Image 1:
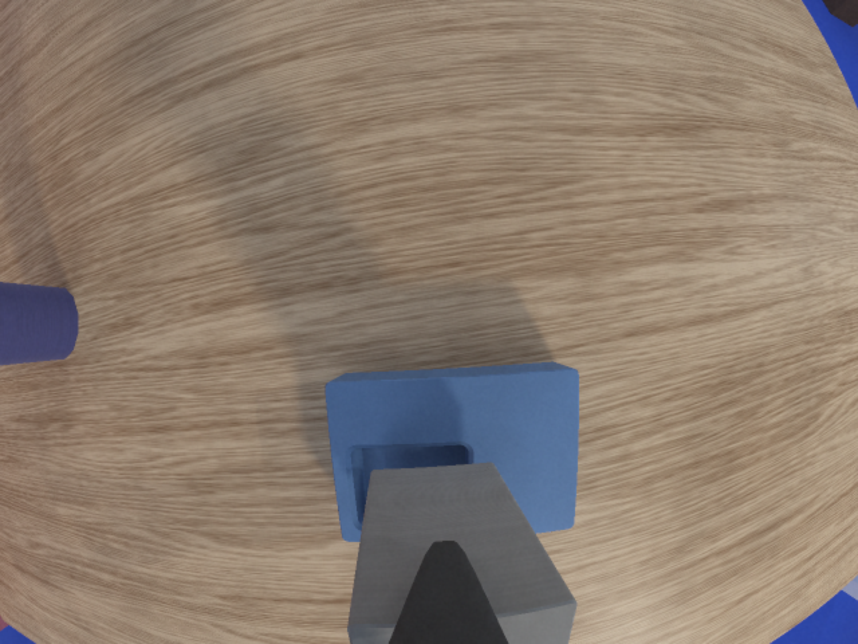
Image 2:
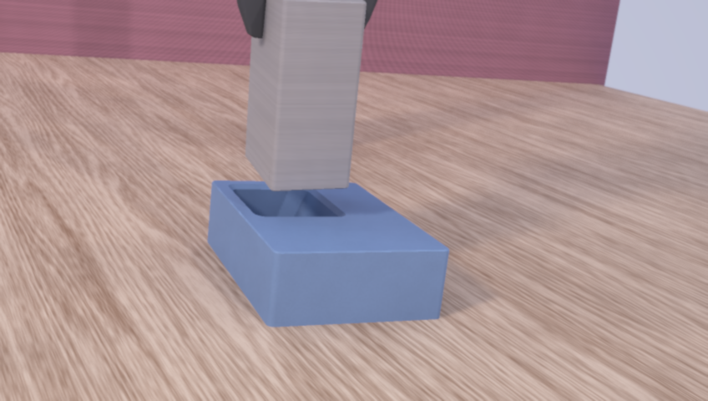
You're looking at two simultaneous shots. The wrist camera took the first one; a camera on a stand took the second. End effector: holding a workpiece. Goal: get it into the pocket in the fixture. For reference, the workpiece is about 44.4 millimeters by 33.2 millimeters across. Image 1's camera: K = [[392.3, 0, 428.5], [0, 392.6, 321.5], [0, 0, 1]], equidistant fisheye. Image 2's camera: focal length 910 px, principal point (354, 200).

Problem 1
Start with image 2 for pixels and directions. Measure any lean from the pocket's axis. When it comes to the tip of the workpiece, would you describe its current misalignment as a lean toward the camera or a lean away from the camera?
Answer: Away
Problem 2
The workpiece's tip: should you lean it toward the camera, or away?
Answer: toward
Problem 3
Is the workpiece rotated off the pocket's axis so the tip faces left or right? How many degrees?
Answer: Right, 1.4°
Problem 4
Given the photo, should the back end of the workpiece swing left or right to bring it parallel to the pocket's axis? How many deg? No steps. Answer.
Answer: Right, 1.4°
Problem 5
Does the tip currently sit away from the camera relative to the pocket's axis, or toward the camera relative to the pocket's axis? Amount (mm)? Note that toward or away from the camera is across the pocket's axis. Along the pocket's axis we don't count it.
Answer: Toward, 9.2 mm
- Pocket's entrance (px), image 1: (410, 490)
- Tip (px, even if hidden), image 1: (434, 506)
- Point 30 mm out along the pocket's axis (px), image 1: (405, 525)
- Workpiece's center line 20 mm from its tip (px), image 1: (439, 535)
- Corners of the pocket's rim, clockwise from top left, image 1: (348, 449), (468, 445), (470, 525), (357, 528)
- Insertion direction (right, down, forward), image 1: [0.02, 0.01, 1.00]
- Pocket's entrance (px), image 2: (285, 199)
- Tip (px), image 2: (295, 171)
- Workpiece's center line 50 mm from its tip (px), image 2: (303, 54)
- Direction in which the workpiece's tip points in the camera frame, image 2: [-0.09, 0.93, 0.35]
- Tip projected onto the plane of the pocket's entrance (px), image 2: (291, 205)
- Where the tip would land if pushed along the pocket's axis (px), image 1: (434, 490)
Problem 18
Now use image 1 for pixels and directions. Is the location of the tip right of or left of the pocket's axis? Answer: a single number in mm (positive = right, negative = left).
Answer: +9.6
